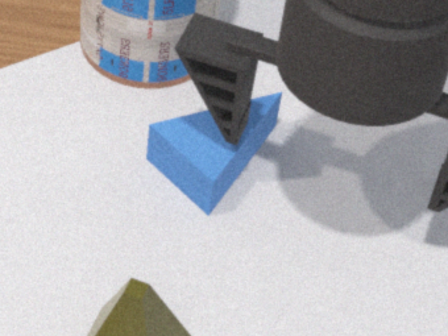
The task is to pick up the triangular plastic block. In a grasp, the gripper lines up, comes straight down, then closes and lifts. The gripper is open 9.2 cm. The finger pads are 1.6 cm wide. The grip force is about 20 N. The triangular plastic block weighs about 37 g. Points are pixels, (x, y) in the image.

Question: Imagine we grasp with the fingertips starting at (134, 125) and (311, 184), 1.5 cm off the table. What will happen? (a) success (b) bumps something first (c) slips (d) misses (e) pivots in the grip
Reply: a
